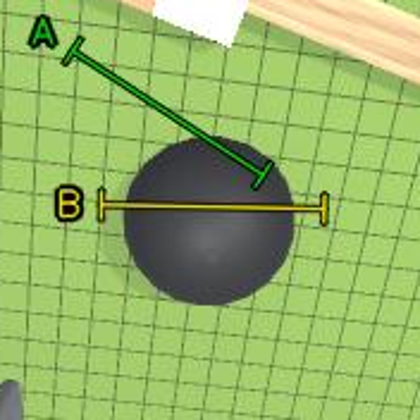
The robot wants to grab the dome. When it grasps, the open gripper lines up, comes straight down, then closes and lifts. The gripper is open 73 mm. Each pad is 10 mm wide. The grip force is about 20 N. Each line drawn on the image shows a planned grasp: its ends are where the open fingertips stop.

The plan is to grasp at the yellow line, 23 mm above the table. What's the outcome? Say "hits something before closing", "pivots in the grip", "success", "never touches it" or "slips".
slips
